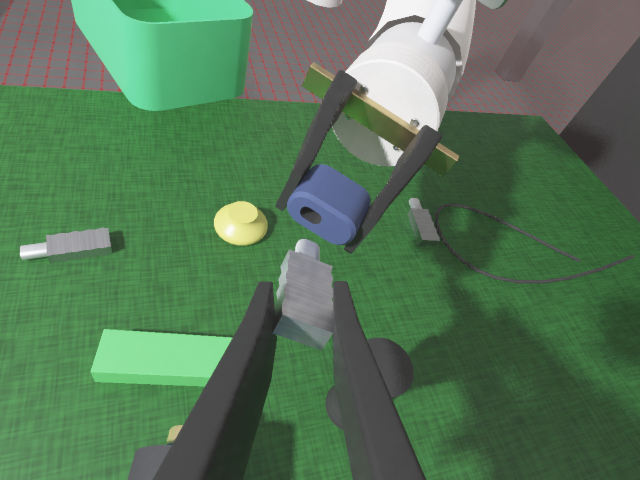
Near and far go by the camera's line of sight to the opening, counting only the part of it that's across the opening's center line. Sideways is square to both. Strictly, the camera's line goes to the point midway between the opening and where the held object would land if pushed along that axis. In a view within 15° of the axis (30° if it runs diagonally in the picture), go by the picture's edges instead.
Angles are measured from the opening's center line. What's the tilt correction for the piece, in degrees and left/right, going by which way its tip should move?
13° right
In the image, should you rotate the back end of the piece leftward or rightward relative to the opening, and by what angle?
Leftward, 13°
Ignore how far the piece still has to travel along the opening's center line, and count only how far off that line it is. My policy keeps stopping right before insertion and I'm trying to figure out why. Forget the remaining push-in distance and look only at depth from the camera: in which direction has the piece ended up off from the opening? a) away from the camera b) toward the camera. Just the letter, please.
a
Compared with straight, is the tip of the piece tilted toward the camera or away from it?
The tip is tilted 22° away from the camera.
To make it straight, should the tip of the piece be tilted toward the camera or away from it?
The tip should be tilted 22° toward the camera.
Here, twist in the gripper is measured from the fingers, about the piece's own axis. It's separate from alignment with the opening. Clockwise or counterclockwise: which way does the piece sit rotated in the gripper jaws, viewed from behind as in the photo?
Clockwise
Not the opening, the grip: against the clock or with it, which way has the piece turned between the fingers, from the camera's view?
with
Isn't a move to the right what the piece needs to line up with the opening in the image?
No
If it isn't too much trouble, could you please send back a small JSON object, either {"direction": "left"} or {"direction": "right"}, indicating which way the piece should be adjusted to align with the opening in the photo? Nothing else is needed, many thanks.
{"direction": "left"}
